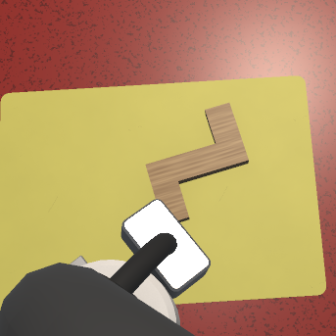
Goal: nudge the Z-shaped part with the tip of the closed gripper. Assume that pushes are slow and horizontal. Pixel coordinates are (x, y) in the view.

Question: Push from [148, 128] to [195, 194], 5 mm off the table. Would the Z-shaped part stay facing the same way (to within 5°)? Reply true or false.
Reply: false

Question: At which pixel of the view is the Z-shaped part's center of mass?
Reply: [197, 163]

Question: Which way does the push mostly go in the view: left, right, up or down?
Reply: down
